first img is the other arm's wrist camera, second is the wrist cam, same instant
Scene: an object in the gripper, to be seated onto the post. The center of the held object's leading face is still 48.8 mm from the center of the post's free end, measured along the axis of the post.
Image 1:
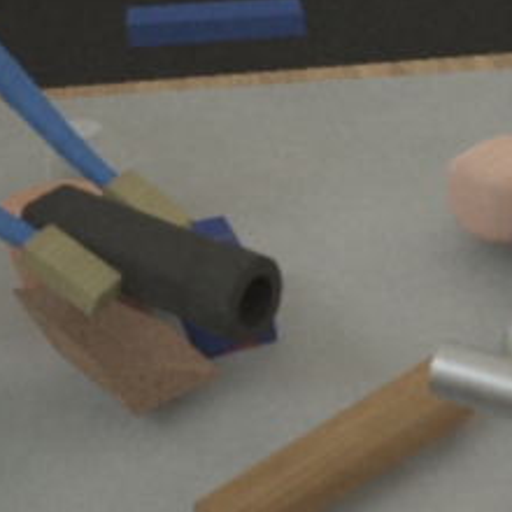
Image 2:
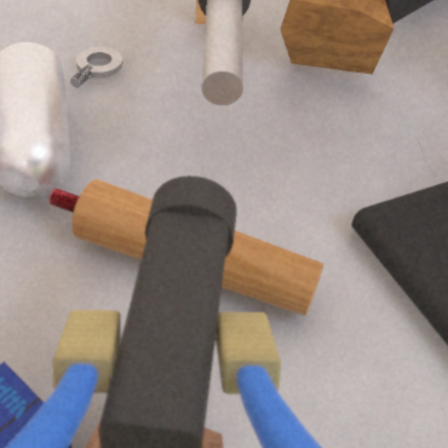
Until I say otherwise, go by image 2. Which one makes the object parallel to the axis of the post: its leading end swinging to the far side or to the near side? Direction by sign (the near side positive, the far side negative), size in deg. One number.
+3
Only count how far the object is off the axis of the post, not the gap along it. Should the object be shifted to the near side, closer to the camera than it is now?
Yes
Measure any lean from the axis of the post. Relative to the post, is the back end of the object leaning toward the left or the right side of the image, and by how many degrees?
Toward the left side, 5 degrees
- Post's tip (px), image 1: [440, 367]
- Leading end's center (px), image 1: [256, 301]
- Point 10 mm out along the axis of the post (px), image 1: [397, 355]
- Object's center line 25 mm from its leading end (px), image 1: [170, 267]
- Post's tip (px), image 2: [222, 88]
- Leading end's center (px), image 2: [194, 207]
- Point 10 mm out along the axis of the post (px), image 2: [221, 109]
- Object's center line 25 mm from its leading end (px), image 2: [180, 285]
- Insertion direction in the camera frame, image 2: [0.04, -0.71, 0.70]
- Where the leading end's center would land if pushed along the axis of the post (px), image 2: [201, 91]
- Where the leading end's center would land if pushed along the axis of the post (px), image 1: [452, 357]
